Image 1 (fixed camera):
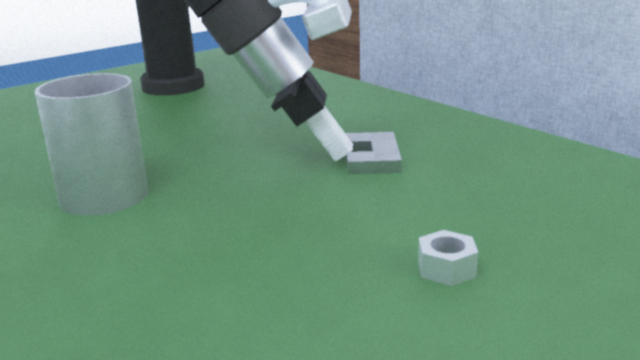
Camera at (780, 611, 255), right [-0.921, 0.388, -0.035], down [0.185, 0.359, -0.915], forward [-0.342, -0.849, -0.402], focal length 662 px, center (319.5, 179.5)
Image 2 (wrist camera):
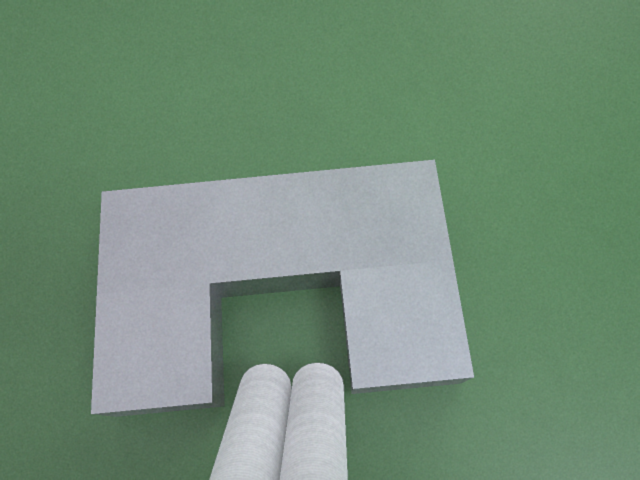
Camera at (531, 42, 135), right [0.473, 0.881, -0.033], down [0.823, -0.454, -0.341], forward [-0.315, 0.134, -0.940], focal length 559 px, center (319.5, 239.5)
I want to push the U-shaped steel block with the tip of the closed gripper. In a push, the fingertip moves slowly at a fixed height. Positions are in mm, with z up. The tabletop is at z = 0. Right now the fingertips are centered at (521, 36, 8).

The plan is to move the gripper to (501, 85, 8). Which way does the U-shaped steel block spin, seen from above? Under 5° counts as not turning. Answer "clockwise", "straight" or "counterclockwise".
counterclockwise

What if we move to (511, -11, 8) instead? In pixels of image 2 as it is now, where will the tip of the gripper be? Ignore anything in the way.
(75, 478)
